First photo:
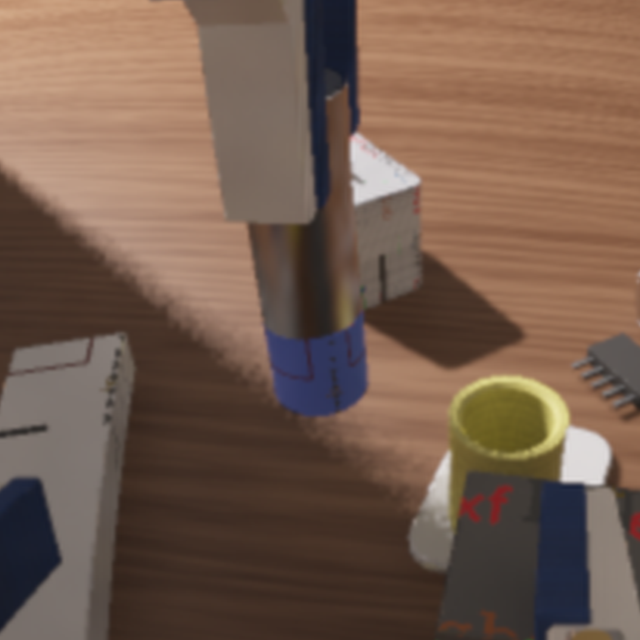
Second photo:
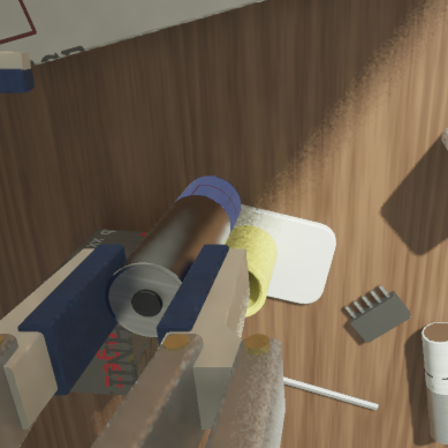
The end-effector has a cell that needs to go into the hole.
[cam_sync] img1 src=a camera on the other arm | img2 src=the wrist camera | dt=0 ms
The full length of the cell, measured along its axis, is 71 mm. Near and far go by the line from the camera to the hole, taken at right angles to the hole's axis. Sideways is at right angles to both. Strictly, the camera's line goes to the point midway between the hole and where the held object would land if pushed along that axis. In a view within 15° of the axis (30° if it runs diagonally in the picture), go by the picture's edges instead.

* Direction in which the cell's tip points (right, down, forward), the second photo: [-0.01, -0.38, 0.92]
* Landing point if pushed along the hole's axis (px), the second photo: (218, 195)
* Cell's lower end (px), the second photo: (212, 203)
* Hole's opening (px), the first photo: (508, 415)
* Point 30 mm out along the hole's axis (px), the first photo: (515, 308)
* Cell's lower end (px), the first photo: (322, 385)
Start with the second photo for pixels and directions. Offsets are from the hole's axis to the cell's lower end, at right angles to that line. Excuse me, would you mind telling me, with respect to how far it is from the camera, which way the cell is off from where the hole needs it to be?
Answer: Too near the camera
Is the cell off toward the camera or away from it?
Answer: toward
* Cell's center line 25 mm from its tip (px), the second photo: (195, 229)
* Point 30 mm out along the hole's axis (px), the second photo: (217, 332)
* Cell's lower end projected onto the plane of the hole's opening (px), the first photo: (325, 413)
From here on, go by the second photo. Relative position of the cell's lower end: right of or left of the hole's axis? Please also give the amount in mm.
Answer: 22 mm left
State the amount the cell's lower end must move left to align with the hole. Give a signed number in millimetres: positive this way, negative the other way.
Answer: -22
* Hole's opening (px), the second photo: (233, 290)
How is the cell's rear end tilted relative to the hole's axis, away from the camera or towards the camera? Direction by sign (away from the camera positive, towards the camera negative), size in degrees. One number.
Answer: -1.0
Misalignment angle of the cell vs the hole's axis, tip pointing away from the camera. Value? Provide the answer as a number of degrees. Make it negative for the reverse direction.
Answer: 1.0
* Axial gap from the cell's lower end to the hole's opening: 8 mm
